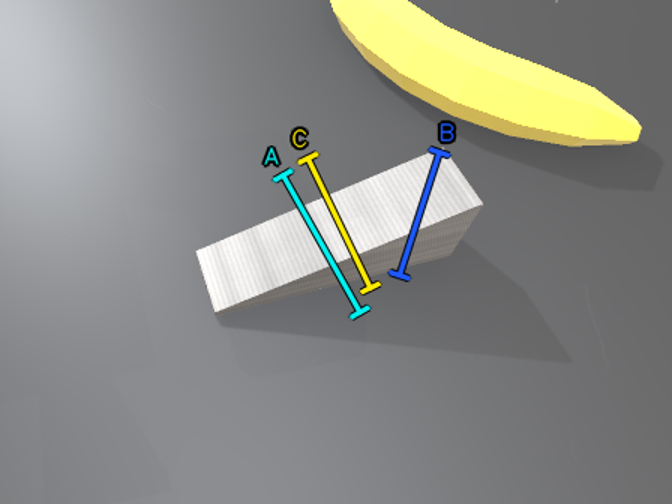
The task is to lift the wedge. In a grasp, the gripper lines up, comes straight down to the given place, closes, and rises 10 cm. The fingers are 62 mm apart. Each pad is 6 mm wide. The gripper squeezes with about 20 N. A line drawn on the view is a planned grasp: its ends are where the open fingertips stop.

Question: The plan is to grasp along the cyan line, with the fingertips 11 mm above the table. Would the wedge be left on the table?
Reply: No.
